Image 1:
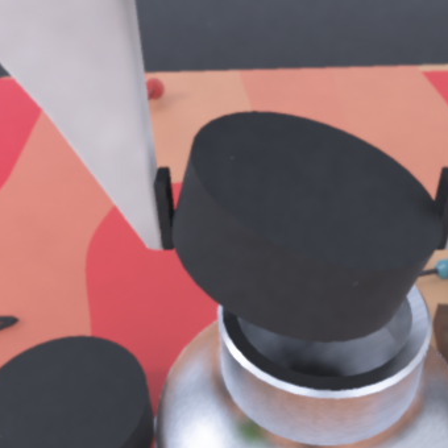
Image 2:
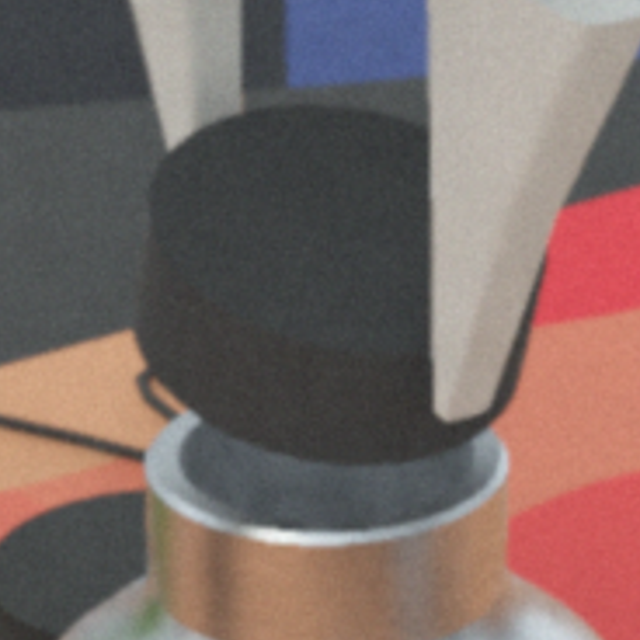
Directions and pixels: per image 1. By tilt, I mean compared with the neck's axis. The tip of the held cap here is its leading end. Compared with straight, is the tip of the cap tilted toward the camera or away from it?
The tip is tilted 3° toward the camera.
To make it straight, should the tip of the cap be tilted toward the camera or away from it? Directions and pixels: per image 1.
The tip should be tilted 3° away from the camera.
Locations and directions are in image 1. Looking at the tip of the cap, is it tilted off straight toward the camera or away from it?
Toward
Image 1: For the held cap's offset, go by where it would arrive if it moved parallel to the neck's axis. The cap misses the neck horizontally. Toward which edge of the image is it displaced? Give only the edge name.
left
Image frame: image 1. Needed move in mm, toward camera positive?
3.7 mm
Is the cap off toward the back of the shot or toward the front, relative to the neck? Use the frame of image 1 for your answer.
Toward the back
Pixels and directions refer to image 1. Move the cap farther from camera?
No
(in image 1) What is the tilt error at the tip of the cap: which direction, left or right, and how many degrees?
Left, 17°
